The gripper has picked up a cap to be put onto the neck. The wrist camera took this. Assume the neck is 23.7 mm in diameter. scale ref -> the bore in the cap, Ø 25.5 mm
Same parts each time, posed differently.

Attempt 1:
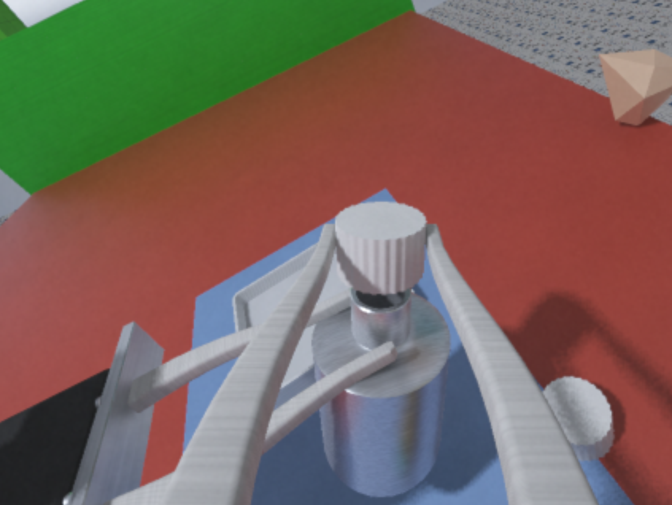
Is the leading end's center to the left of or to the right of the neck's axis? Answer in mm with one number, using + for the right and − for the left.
0

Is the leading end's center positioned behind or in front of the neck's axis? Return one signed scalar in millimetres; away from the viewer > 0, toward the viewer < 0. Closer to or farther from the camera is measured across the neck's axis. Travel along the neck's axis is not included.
-3

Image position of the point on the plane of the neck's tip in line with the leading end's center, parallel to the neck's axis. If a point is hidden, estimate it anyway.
(380, 294)

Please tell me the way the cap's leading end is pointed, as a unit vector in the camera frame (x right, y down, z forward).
[-0.01, 0.94, 0.35]

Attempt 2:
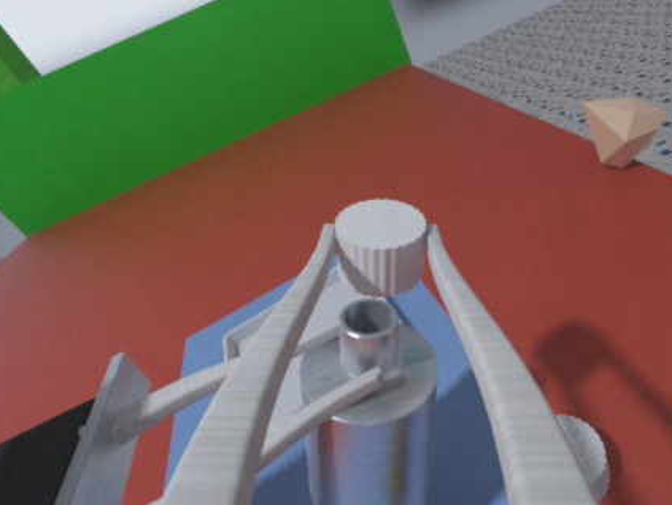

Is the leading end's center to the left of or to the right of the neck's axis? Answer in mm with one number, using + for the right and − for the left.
5

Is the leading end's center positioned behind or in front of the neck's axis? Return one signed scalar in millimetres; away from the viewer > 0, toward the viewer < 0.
-2

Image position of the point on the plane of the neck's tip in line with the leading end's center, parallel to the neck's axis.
(380, 319)

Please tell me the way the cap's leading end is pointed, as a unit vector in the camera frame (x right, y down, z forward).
[-0.01, 0.88, 0.47]

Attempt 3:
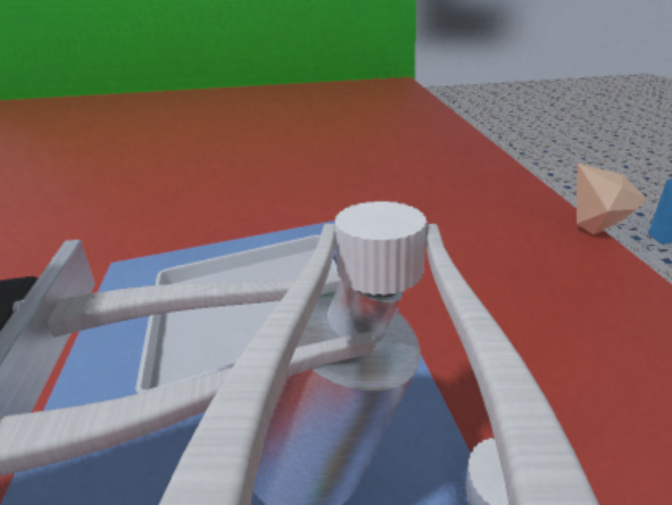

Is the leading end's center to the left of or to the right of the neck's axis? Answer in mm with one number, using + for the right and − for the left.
0

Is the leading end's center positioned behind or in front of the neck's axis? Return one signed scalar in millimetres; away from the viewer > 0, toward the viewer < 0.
-2

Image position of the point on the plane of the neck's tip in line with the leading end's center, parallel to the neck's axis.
(374, 283)

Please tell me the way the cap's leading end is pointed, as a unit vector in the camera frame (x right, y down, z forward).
[-0.01, 0.94, 0.35]

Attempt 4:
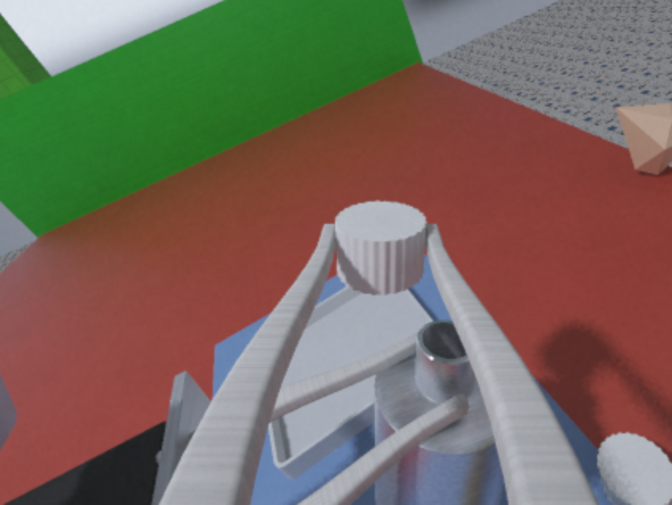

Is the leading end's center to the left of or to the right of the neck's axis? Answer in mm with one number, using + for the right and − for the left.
-26

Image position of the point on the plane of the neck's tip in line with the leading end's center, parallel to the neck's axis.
(380, 334)

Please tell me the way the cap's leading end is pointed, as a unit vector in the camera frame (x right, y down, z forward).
[-0.01, 0.93, 0.37]

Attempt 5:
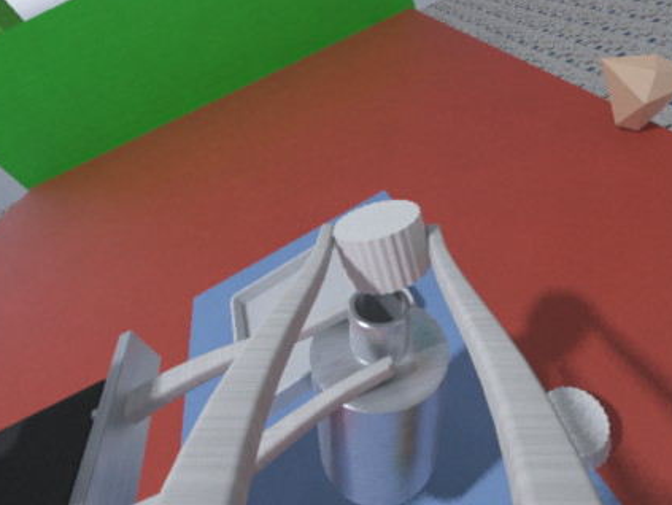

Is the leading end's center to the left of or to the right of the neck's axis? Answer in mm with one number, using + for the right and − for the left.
4

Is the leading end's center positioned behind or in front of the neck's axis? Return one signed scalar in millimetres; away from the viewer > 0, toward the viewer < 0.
1

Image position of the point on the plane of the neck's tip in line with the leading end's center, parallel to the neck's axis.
(388, 302)

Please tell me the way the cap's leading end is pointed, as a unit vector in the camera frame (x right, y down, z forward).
[0.24, 0.92, 0.32]

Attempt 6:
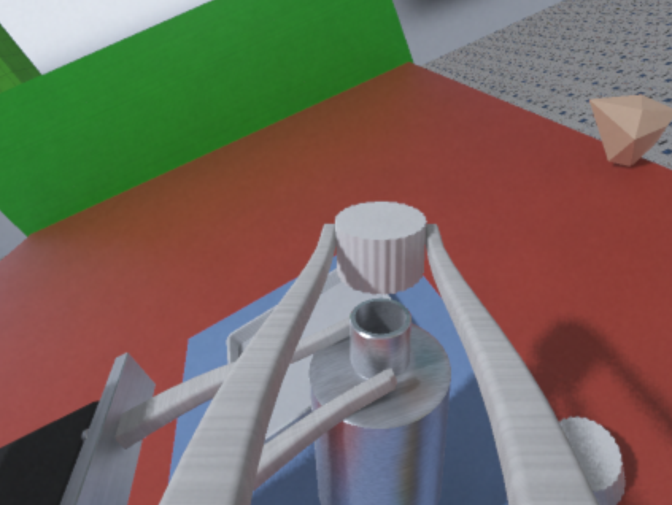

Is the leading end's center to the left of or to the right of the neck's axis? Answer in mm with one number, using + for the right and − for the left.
0

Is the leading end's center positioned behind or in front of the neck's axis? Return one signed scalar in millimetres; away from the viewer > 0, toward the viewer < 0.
0

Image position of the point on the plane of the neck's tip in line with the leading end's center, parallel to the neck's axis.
(380, 316)

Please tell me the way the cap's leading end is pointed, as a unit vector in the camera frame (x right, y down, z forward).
[-0.01, 0.94, 0.35]
